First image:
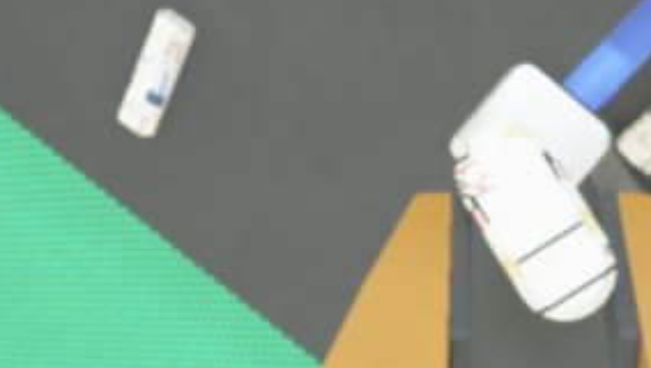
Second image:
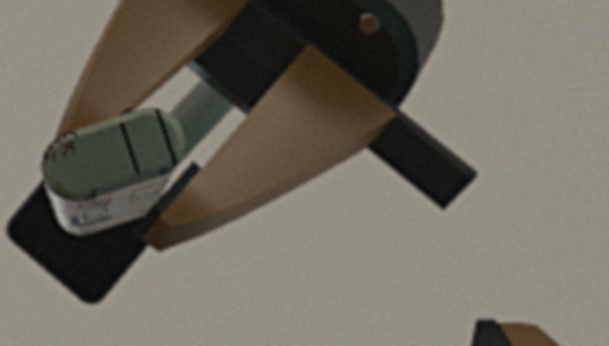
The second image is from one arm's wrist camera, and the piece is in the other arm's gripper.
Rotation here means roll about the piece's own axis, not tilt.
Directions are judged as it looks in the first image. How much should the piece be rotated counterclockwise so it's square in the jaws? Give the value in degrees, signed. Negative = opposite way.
-32
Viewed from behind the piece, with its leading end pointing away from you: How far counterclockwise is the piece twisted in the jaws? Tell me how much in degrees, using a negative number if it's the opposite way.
+32
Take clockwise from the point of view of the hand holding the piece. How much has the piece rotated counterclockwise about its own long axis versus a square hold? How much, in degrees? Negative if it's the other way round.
+32
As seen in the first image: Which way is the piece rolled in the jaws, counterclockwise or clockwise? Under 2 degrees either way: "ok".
Counterclockwise
